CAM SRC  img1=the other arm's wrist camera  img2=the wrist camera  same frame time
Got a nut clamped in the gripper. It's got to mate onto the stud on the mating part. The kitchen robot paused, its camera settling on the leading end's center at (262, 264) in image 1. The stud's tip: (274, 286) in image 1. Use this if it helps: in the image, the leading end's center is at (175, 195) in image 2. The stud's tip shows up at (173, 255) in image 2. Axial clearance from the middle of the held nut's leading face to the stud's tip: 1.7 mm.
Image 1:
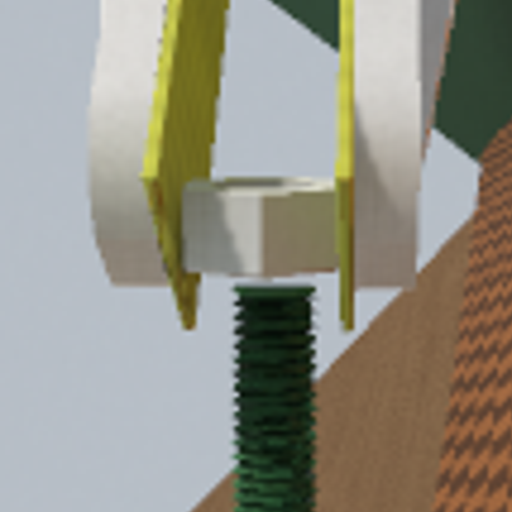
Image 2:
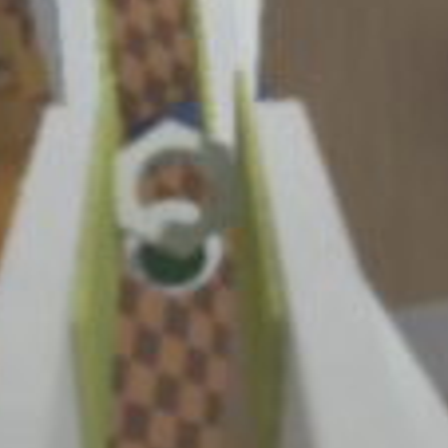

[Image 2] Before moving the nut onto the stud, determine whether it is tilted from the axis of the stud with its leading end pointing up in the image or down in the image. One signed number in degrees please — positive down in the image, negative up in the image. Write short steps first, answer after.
Leading end at (175, 195)
10 mm back along its center line: (175, 175)
If it were straight, that would be at (177, 192)
The difference has a component of 17.3 px up in the image
At about 12.96 px/mm, that's 17.3 / 12.96 = 1.3 mm
Its tail end leans asin(1.3 / 10) = 7° that way, so its leading end points down in the image
=> 7

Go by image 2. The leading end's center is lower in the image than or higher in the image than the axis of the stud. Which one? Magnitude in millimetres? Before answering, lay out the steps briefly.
Leading end at (175, 195), stud at (173, 255)
Gap along the axis ≈ 1.7 mm
Pushed straight on, it lands at (175, 195)
Its miss has a component of 59.4 px up in the image
Scale that way ≈ 11.21 px/mm
Offset = 59.4 / 11.21 = 5.3 mm
=> 5.3 mm higher

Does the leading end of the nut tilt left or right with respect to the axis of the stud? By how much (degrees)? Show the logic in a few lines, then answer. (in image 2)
Leading end at (175, 195)
10 mm back along its center line: (175, 175)
If it were straight, that would be at (177, 192)
The difference has a component of 1.6 px left
At about 13.4 px/mm, that's 1.6 / 13.4 = 0.1 mm
Its tail end leans asin(0.1 / 10) = 1° that way, so its leading end points right
=> 1° right
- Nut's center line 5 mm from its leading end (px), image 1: (262, 186)
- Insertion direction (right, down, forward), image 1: [0.00, 1.00, 0.07]
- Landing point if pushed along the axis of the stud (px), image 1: (262, 291)
